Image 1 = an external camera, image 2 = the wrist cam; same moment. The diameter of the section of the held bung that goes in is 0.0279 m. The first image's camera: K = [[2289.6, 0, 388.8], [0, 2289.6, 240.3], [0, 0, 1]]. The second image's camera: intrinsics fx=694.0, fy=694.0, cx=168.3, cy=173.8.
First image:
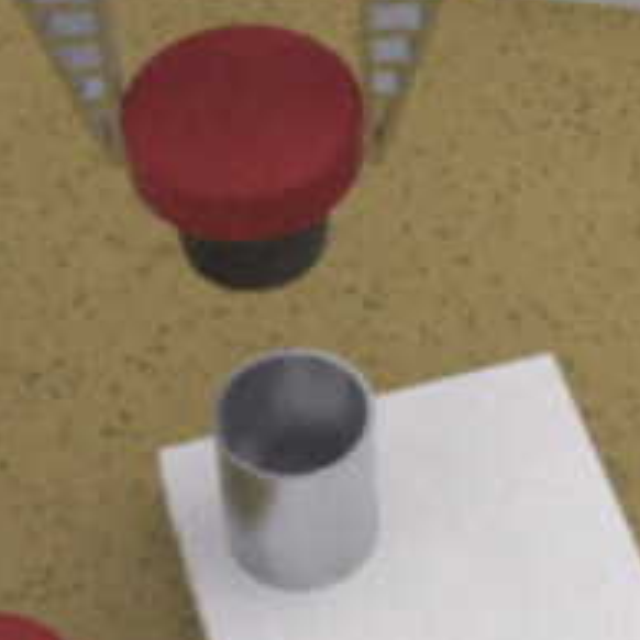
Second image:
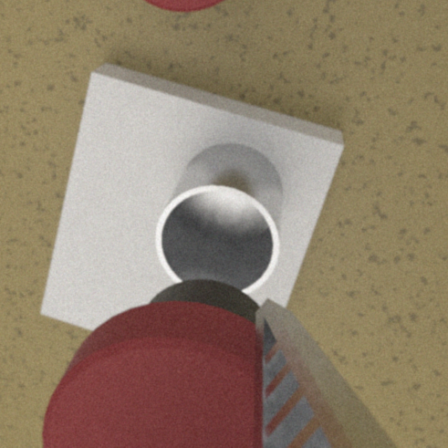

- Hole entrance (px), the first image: (293, 413)

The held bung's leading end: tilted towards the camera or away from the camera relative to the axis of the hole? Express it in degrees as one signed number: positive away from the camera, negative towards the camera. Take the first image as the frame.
0.6
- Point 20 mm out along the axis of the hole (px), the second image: (206, 281)
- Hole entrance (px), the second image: (216, 244)
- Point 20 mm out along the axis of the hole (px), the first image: (287, 346)
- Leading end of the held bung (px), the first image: (254, 235)
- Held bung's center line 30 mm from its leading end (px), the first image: (241, 114)
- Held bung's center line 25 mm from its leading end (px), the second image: (182, 431)
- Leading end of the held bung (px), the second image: (205, 341)

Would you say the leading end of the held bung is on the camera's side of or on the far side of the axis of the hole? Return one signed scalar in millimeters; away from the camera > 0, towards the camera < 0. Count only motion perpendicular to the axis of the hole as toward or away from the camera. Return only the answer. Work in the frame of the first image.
2

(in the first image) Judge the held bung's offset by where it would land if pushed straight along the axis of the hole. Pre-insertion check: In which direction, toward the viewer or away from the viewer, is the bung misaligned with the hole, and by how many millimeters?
Away from the viewer, 2 mm
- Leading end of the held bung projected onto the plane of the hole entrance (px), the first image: (270, 406)
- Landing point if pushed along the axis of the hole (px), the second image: (231, 234)

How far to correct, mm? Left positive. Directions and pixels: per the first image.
-4 mm

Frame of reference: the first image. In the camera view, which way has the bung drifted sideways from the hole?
To the left
